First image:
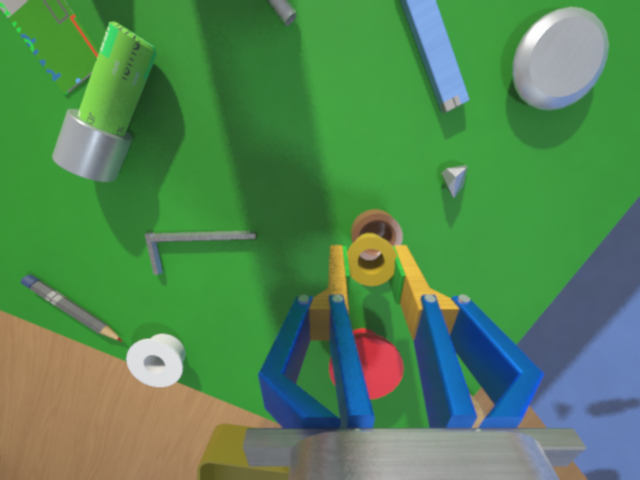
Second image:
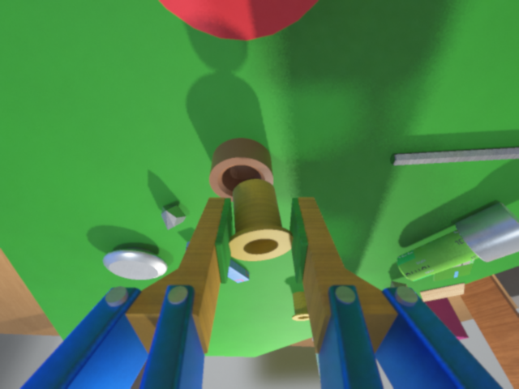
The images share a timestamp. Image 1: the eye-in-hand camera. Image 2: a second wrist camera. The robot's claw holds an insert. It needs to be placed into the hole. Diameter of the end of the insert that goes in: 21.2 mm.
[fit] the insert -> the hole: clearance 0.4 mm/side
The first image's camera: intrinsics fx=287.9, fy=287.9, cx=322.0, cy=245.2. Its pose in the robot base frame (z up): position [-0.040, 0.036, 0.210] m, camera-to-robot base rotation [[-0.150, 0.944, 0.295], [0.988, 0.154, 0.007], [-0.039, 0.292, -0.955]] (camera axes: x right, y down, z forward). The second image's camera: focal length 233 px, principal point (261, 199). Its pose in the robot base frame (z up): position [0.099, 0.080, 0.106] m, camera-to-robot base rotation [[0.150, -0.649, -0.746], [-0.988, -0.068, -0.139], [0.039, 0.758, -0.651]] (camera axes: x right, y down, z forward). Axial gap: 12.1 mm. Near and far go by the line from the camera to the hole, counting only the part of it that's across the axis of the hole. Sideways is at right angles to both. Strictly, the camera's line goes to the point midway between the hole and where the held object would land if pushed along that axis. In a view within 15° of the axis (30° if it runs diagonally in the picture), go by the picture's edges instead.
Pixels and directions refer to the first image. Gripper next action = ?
Tilt the insert's back end 2.8 deg right and 5.2 deg away from the camera, pivoting on its leading end. Move the insert 7.7 mm right and 0.8 mm towards the camera. Then push it straight in.
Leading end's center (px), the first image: (369, 249)
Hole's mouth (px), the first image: (377, 238)
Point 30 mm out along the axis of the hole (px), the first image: (384, 251)
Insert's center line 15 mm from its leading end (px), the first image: (370, 255)
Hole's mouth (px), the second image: (241, 182)
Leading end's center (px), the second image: (253, 193)
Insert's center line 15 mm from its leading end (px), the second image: (257, 218)
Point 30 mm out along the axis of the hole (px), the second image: (240, 228)
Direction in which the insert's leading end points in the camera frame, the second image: [-0.12, -0.79, 0.60]
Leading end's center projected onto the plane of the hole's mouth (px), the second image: (253, 176)
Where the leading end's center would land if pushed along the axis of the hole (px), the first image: (367, 243)
